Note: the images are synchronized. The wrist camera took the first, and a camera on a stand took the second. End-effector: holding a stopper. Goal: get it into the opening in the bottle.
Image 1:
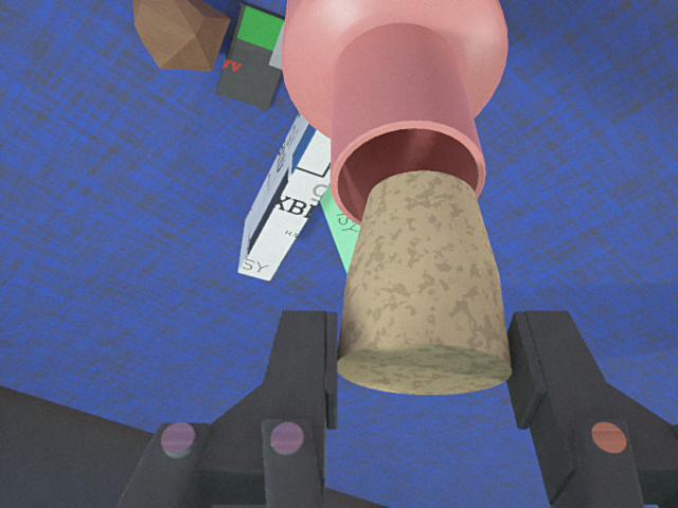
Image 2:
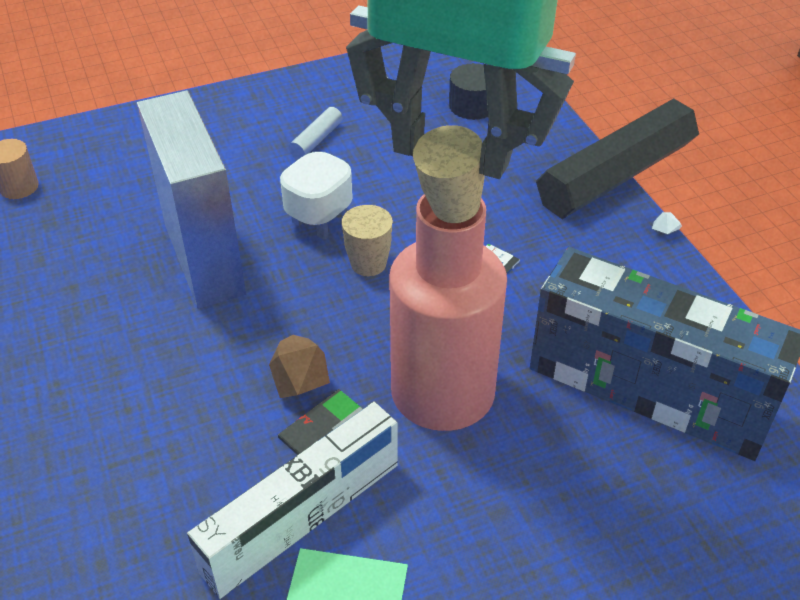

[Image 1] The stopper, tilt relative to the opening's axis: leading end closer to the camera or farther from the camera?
closer

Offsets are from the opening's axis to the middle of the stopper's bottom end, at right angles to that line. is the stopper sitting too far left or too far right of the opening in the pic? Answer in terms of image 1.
too far right

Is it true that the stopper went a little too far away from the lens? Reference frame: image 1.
Yes
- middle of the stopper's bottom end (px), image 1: (421, 203)
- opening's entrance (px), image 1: (407, 185)
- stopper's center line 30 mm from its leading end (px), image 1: (421, 339)
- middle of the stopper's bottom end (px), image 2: (456, 204)
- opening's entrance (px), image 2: (451, 208)
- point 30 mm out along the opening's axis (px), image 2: (453, 157)
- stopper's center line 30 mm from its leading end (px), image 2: (449, 160)
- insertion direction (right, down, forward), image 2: [0.00, 0.69, 0.72]
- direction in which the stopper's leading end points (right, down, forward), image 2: [0.14, 0.56, 0.82]
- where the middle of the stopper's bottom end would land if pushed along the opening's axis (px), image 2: (455, 211)
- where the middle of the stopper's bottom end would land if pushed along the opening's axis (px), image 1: (419, 189)

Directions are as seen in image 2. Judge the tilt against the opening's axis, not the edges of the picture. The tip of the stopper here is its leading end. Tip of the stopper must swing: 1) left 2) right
1
